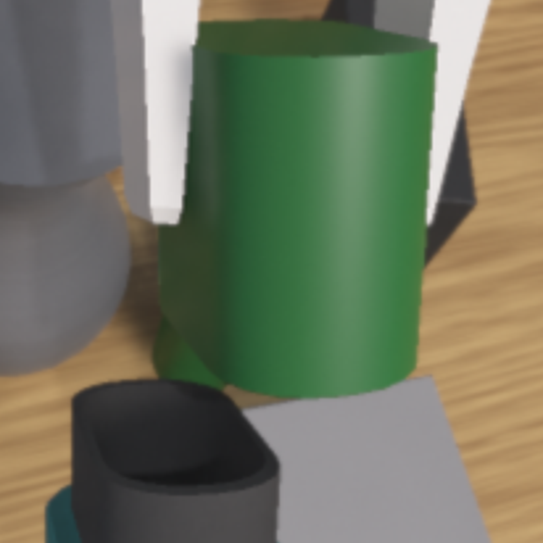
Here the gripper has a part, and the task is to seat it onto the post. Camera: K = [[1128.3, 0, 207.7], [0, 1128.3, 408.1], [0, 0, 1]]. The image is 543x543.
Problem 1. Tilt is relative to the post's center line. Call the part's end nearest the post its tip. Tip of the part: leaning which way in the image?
Right
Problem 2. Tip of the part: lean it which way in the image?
Left
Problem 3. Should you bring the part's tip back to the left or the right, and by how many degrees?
The left, 2°
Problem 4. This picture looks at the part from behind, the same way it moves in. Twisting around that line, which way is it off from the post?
Counterclockwise.
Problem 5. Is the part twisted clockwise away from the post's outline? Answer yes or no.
No
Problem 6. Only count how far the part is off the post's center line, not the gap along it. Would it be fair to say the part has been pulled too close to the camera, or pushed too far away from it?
pushed
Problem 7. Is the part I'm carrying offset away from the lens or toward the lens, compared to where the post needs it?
It's offset away from the lens.
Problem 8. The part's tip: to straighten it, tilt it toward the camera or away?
Toward, by 5°.
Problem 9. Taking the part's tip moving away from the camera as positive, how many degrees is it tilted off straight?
5°
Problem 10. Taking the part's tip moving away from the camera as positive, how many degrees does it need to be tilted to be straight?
-5°
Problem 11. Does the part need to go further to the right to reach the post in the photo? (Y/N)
N
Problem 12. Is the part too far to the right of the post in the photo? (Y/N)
Y
